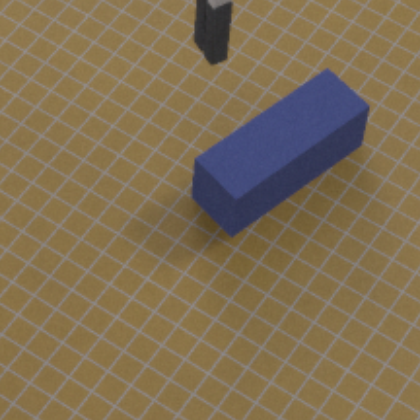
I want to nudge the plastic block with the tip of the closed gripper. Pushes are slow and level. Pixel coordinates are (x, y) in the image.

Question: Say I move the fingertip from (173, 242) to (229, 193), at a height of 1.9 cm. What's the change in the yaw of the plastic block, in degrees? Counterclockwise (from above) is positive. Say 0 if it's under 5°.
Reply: 0
